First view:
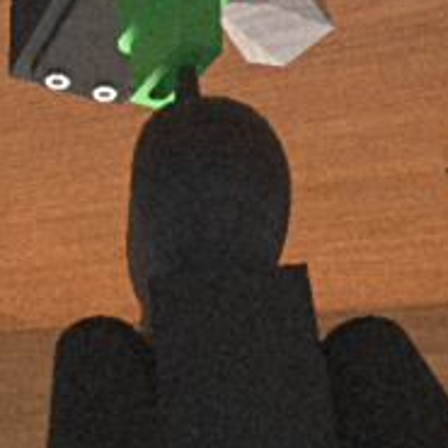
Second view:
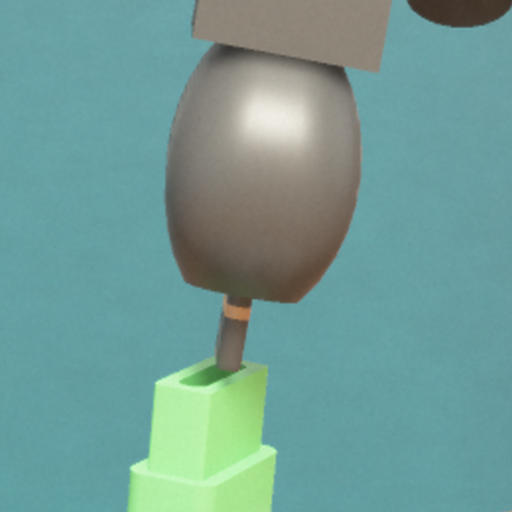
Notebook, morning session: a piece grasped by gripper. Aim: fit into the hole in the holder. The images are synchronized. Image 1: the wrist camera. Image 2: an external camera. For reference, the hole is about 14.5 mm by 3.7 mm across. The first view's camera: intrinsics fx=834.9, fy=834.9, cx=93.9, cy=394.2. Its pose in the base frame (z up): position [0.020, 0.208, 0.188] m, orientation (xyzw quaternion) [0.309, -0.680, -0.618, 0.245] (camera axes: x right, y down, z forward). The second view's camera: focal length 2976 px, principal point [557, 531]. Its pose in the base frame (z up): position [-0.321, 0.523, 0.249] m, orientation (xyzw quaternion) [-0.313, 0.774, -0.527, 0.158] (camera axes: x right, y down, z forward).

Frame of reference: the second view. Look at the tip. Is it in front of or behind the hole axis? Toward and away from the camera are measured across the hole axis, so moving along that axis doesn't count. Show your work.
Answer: The second view: tip at [226, 361], hole at [212, 374]
The first view: tip at [183, 91], hole at [174, 76]
Let g be the gap along the axis, d the offset away from the second view's camera, and s the offset to the right in the second view
s ≈ 1.5 mm
In the second view it looks 1.7 mm out along the axis: 0.97 g + 0.25 d = 1.7
In the first view it looks 2.3 mm out along the axis: 0.83 g - 0.55 d + 0.07 s = 2.3
Solving: g = 2.0 mm, d = -1.0 mm
Final answer: in front

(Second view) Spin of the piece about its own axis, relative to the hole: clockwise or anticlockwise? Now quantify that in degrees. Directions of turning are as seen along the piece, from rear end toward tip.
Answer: 24 degrees anticlockwise

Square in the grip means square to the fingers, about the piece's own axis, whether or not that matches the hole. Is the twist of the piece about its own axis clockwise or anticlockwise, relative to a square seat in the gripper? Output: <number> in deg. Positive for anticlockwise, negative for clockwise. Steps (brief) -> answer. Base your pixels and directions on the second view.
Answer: Across its tip, its midline runs from [215, 359] to [238, 363]
Square in the fingers, that would run from [215, 359] to [238, 363]
So it's rolled about 0°
Final answer: 0

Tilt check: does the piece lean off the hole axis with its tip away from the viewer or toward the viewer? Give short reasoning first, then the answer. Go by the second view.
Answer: Tip at [226, 361]
30 mm back along its center line: [270, 114]
If it were straight, that would be at [249, 113]
The difference has a component of 3.2 px away from the viewer
At about 1.39 px/mm, that's 3.2 / 1.39 = 2.3 mm
Its rear end leans asin(2.3 / 30) = 4° that way, so its tip points toward the viewer
Final answer: toward

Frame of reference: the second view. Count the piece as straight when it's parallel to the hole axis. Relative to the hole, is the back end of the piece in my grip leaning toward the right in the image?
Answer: Yes

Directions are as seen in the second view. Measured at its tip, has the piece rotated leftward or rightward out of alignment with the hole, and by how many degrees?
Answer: Leftward, 5°
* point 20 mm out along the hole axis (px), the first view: [177, 191]
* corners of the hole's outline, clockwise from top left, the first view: [187, 48], [208, 54], [163, 102], [143, 97]
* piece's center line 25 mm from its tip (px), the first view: [202, 230]
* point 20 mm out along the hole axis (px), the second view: [227, 211]
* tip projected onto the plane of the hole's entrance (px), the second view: [225, 377]
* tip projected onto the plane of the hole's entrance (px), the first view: [183, 80]

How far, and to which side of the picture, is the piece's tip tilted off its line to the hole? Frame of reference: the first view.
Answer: 5° to the left

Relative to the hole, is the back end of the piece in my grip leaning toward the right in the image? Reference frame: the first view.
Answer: Yes

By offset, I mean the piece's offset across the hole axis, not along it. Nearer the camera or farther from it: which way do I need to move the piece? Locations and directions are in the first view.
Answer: Nearer the camera.

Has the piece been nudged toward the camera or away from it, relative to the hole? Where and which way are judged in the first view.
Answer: Away from it
